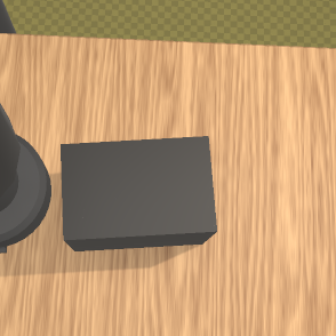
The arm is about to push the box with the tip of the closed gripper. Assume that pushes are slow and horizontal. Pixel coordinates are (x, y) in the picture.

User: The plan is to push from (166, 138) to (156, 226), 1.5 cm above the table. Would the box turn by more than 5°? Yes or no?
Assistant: Yes
